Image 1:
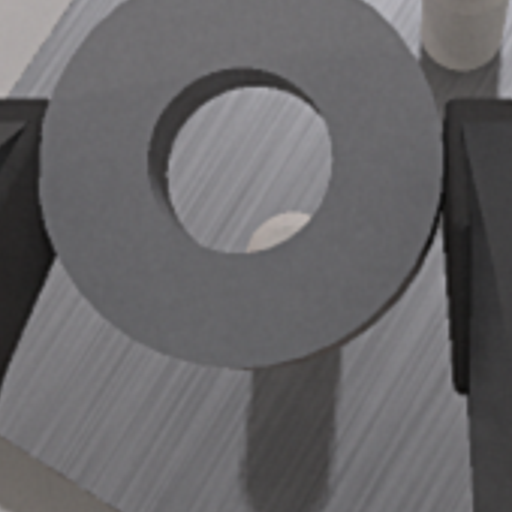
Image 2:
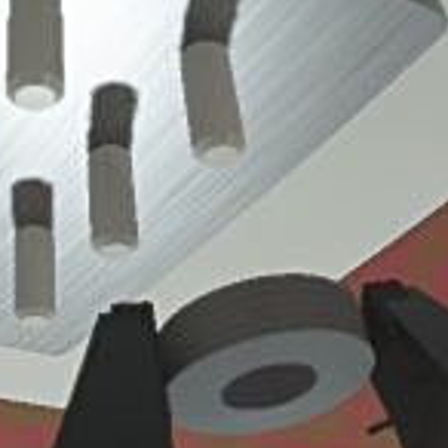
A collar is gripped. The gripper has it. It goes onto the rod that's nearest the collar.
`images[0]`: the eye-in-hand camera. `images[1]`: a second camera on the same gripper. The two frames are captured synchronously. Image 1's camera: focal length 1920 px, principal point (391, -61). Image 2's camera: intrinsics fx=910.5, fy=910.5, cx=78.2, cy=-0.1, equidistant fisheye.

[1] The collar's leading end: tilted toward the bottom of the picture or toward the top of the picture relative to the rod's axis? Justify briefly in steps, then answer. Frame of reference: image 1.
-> Leading end at (254, 173)
10 mm back along its center line: (238, 158)
If it were straight, that would be at (245, 143)
The difference has a component of 14.1 px toward the bottom of the picture
At about 13.19 px/mm, that's 14.1 / 13.19 = 1.1 mm
Its tail end leans asin(1.1 / 10) = 6° that way, so its leading end points toward the top of the picture
Answer: Up
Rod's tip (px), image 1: (292, 256)
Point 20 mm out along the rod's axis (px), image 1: (280, 214)
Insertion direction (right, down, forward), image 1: [0.00, 0.34, 0.94]
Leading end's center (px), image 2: (256, 332)
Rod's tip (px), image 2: (220, 157)
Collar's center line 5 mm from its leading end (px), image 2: (263, 362)
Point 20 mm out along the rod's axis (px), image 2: (237, 263)
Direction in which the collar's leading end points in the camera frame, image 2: [-0.08, -0.61, 0.79]
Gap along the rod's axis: 31.4 mm
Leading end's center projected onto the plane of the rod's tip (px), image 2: (228, 159)
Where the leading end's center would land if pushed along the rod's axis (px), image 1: (276, 247)
